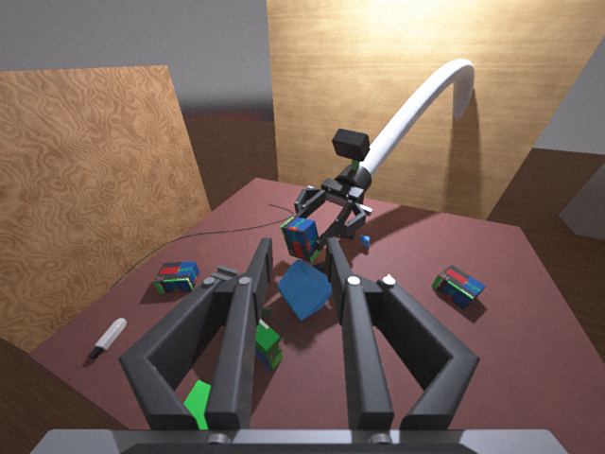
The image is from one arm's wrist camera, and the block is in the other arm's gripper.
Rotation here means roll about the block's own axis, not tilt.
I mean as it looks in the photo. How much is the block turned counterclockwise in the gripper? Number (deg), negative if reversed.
16
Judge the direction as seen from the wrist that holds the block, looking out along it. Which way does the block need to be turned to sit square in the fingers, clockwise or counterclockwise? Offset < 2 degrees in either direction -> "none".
Counterclockwise
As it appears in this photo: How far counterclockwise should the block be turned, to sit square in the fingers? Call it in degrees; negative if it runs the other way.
-16
